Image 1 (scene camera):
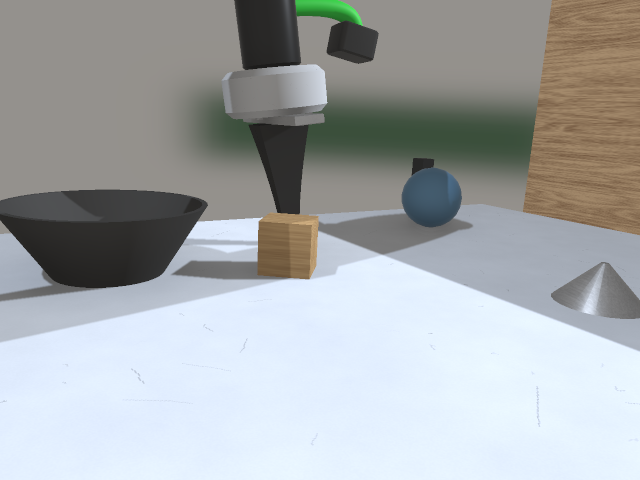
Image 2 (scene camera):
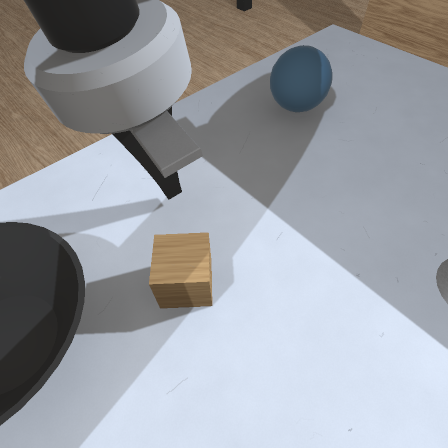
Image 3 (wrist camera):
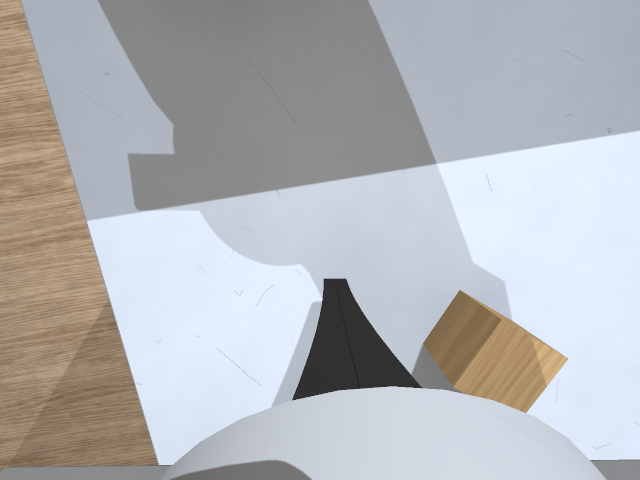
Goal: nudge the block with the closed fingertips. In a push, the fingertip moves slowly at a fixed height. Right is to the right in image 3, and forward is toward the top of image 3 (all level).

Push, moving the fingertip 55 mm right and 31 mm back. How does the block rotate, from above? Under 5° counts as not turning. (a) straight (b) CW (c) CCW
c

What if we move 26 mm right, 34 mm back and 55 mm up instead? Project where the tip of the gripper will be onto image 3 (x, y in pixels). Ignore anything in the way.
[427, 446]

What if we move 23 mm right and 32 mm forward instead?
[385, 223]
